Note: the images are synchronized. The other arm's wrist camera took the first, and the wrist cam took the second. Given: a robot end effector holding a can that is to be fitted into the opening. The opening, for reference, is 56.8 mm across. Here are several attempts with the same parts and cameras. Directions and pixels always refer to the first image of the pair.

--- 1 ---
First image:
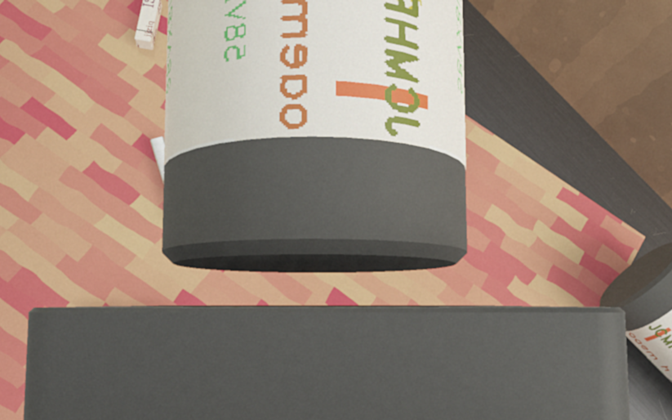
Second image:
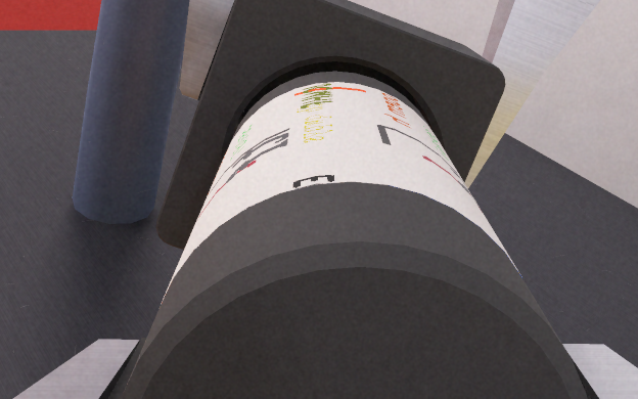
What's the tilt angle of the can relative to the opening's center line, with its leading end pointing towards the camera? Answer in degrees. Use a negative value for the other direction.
0
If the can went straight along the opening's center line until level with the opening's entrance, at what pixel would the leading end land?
(315, 305)
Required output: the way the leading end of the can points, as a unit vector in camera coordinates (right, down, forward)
[0.00, 1.00, -0.10]

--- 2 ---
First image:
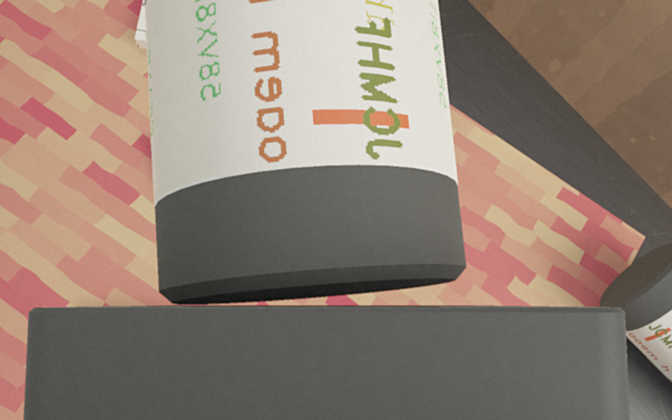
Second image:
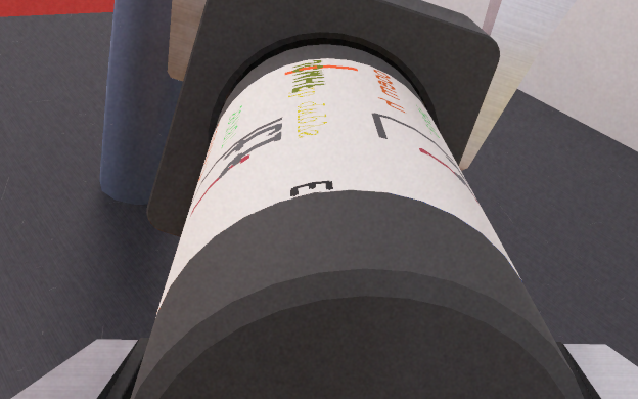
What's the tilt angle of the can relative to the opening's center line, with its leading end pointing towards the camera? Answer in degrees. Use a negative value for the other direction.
2
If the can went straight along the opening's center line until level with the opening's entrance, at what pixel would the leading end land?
(314, 305)
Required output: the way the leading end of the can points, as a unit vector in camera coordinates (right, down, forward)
[0.08, 0.99, -0.12]

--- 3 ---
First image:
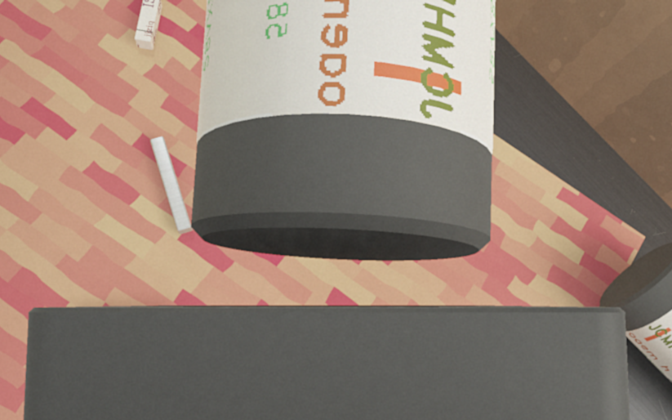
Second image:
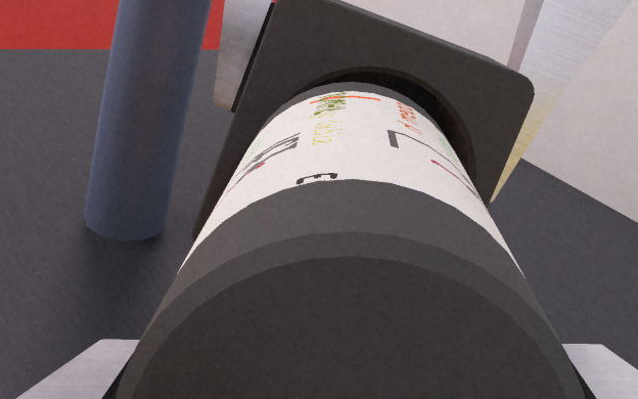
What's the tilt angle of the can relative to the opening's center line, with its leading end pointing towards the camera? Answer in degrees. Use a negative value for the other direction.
1
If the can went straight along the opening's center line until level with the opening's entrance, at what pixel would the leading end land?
(339, 305)
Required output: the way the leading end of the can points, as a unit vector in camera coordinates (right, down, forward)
[-0.05, 0.99, -0.11]

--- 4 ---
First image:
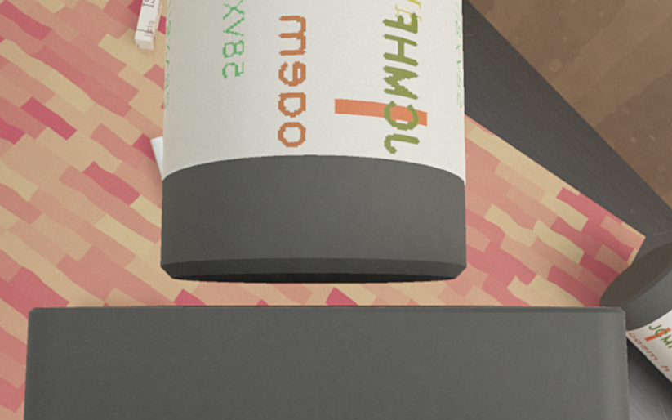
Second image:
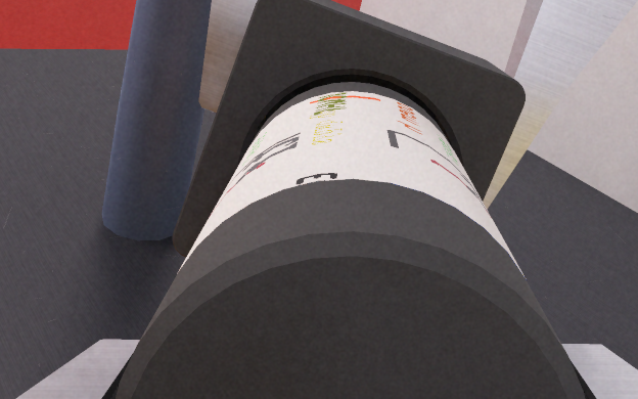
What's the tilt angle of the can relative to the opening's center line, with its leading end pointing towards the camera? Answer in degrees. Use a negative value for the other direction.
0
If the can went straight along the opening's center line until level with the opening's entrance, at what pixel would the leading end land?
(314, 305)
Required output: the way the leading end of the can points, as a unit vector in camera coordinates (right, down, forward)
[0.00, 1.00, -0.10]

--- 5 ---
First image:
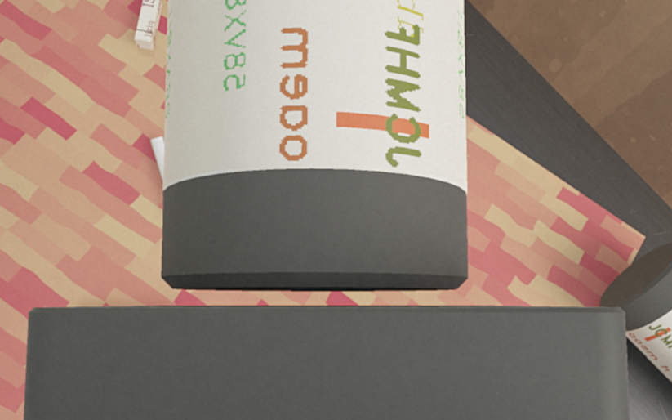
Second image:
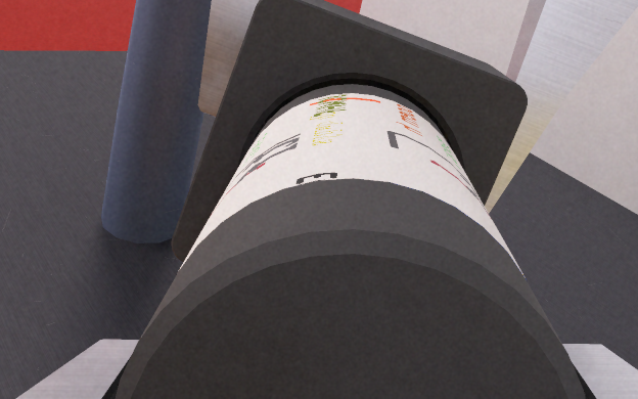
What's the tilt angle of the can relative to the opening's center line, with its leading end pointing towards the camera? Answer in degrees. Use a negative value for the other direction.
0
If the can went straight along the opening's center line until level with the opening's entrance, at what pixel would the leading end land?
(315, 305)
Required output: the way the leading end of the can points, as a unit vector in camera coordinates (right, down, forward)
[0.00, 1.00, -0.09]
